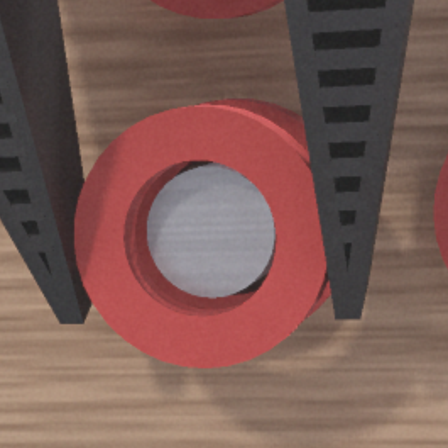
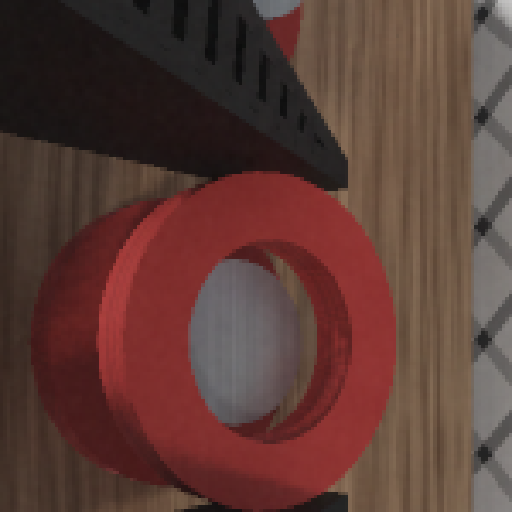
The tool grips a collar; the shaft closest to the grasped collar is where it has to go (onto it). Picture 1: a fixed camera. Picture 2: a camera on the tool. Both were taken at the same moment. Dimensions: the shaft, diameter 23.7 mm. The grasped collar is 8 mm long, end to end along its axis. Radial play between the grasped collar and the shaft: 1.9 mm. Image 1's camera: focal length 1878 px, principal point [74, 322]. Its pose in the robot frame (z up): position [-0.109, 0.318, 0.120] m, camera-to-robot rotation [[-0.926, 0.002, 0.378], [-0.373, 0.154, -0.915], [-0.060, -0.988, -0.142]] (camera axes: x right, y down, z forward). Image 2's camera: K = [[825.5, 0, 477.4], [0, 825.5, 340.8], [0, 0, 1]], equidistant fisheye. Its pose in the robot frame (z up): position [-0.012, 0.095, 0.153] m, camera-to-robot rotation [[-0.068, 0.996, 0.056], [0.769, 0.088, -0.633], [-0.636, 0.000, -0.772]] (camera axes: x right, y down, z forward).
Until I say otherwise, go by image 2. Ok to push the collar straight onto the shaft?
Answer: Yes. It's lined up and straight, so push it straight on.
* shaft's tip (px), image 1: [210, 232]
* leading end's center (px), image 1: [209, 233]
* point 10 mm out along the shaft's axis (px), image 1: [197, 238]
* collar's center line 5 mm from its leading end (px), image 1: [202, 236]
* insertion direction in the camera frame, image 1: [0.29, -0.15, 0.94]
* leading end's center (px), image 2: [243, 341]
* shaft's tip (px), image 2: [237, 342]
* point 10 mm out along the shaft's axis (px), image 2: [279, 342]
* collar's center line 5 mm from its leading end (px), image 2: [263, 341]
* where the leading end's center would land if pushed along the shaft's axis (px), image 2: [238, 341]
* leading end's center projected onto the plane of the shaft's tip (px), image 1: [210, 233]
